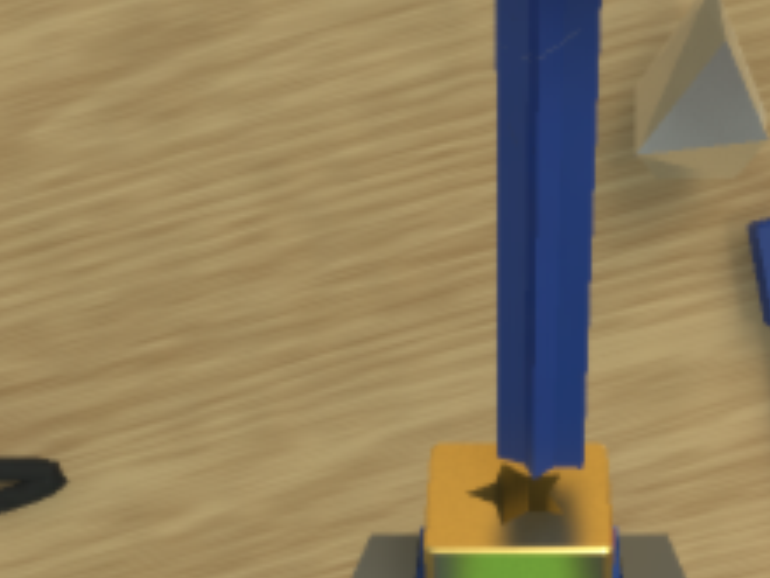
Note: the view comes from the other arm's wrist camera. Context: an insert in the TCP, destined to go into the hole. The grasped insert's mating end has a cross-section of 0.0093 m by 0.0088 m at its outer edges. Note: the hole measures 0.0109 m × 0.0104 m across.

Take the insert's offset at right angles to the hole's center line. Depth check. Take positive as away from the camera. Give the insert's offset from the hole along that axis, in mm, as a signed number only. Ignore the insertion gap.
+2.2
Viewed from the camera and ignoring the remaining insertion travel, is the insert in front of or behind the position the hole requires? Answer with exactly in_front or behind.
behind
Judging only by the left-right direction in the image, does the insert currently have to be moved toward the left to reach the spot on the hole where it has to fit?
Yes
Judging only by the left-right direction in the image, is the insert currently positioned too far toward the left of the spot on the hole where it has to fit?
No
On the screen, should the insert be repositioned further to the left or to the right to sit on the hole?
It should be repositioned further to the left.
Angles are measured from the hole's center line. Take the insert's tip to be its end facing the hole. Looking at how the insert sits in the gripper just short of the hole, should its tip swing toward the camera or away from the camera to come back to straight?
Its tip should swing 6° away from the camera.
